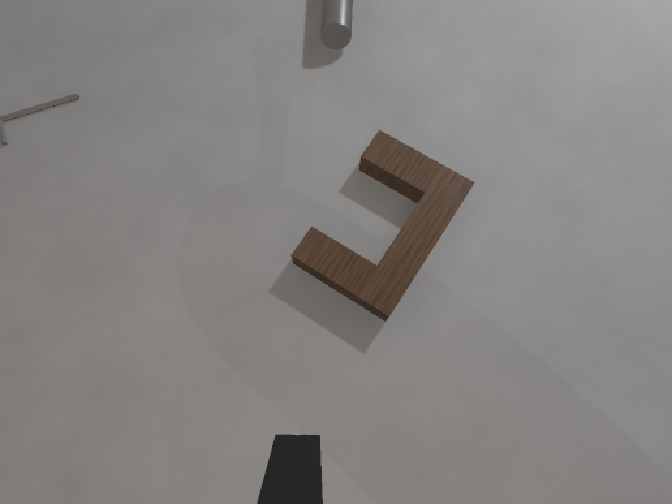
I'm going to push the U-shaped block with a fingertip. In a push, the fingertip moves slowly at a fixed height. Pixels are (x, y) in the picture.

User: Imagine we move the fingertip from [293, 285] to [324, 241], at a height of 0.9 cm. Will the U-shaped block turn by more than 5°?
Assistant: Yes.
